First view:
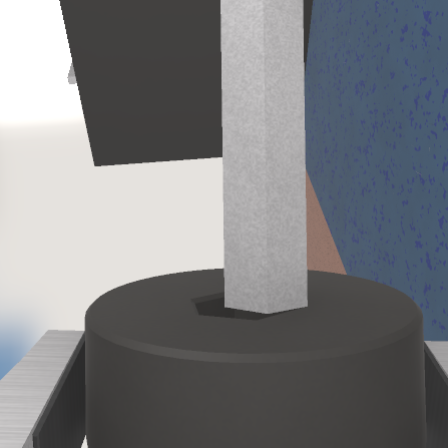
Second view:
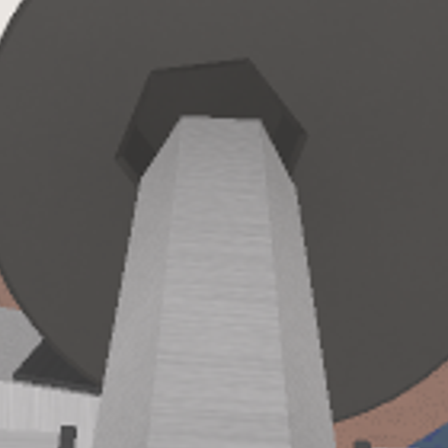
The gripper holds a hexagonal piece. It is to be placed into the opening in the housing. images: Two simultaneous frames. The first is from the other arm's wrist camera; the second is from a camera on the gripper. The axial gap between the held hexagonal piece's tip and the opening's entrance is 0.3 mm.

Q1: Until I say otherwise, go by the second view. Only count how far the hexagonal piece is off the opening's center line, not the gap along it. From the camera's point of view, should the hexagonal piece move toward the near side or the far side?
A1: Toward the near side.

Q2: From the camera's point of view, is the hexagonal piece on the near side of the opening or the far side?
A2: The far side.

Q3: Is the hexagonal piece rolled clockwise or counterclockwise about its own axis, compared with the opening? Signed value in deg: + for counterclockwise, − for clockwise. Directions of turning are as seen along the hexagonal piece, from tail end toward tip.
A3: -10.4

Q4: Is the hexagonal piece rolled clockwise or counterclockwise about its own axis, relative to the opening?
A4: clockwise

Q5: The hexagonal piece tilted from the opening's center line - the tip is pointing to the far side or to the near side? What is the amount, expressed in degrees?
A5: near side, 0.2°

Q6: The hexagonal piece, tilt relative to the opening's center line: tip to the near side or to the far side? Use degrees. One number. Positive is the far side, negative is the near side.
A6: -0.2

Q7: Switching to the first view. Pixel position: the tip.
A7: (264, 300)

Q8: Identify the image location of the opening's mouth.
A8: (243, 303)

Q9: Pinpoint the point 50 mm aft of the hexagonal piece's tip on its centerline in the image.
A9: (260, 18)

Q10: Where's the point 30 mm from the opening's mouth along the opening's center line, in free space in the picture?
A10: (240, 132)

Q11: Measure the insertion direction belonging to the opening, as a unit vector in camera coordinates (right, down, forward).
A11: [0.02, 1.00, -0.03]

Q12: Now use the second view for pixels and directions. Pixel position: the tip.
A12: (218, 184)

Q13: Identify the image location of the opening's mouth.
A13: (210, 147)

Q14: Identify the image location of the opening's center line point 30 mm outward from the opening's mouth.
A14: (214, 239)

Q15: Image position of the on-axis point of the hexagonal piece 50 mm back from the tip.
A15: (215, 383)

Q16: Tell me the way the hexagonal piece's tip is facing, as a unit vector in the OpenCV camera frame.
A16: [0.07, -0.07, 1.00]

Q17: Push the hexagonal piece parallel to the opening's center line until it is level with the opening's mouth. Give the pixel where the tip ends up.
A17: (218, 183)

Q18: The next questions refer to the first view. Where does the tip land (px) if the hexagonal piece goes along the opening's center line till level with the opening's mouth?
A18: (264, 301)
